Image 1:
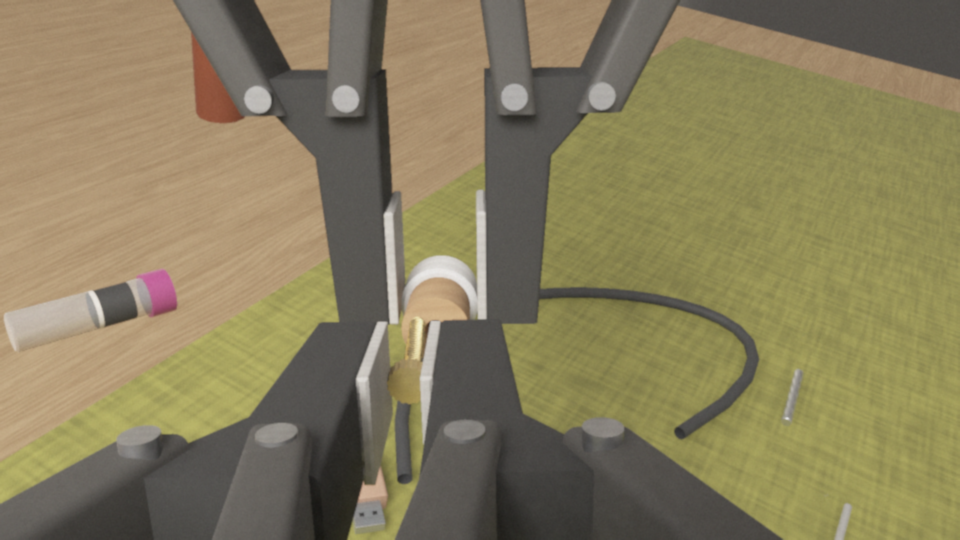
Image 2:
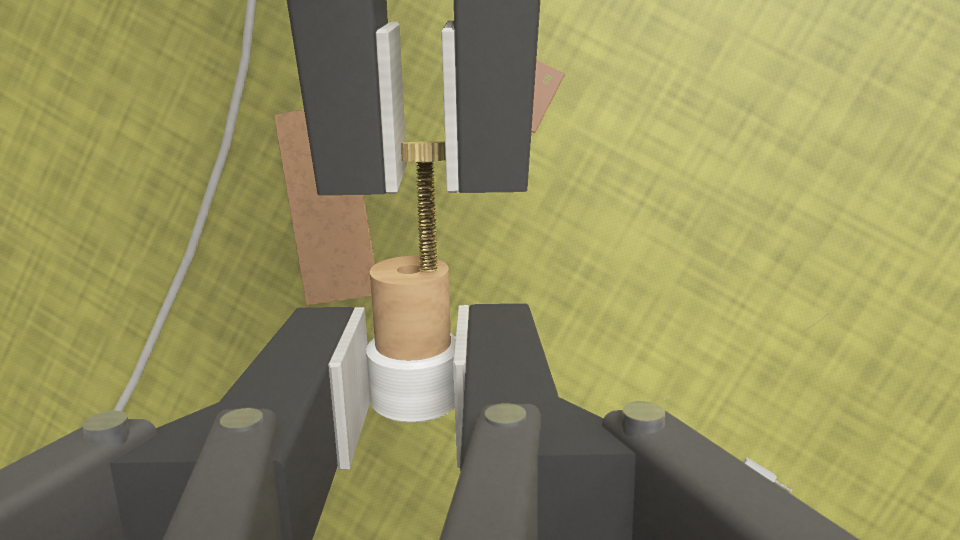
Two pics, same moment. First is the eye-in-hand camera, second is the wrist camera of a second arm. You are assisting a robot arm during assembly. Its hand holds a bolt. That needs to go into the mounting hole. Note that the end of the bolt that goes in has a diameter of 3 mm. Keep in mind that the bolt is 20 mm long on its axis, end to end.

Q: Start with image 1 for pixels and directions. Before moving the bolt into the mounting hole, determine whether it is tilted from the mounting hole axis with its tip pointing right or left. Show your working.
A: Tip at [417, 323]
10 mm back along its center line: [413, 352]
If it were straight, that would be at [412, 344]
The difference has a component of 2.3 px right
At about 5.8 px/mm, that's 2.3 / 5.8 = 0.4 mm
Its tail end leans asin(0.4 / 10) = 2° that way, so its tip points left
=> left
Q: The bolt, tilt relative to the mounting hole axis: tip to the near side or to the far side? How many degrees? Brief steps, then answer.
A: Tip at [417, 323]
10 mm back along its center line: [413, 352]
If it were straight, that would be at [412, 344]
The difference has a component of 8.8 px to the far side
At about 5.37 px/mm, that's 8.8 / 5.37 = 1.6 mm
Its tail end leans asin(1.6 / 10) = 9° that way, so its tip points to the near side
=> near side, 9°
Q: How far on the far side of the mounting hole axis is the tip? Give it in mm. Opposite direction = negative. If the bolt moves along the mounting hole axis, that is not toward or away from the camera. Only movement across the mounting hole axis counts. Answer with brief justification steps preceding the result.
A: Image 1: tip at [417, 323], mounting hole at [435, 329]
Image 2: tip at [428, 270], mounting hole at [409, 269]
Let g be the gap along the axis, d the offset away from image 1's camera, and s the offset to the right in image 1
s ≈ -3.4 mm
In image 1 it looks -0.6 mm out along the axis: 0.36 g + 0.93 d + 0.03 s = -0.6
In image 2 it looks -0.3 mm out along the axis: 0.93 g + 0.34 d + 0.12 s = -0.3
Solving: g = 0.4 mm, d = -0.7 mm
=> -0.7
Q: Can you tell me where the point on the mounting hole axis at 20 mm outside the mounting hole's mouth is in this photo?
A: [427, 374]
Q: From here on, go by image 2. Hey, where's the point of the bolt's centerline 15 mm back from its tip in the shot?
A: [425, 174]
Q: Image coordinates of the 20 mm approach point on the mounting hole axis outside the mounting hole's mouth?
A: [402, 145]
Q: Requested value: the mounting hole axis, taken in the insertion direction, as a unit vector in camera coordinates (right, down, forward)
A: [0.02, 0.93, 0.37]
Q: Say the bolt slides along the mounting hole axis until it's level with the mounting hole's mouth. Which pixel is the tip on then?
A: [428, 272]
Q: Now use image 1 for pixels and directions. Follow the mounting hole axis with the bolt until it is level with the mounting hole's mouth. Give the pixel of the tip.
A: [417, 322]
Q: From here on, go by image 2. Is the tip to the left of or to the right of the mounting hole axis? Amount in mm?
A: right, 3.1 mm
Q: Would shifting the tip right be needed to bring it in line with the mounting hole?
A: no
